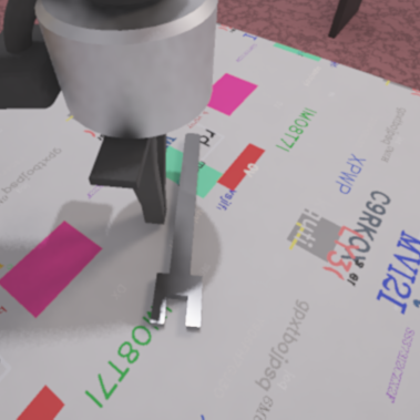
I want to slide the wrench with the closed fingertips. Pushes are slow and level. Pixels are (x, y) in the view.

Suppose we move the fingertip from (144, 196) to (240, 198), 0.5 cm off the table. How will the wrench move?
It slides, and turns clockwise by about 40° (seen from above).
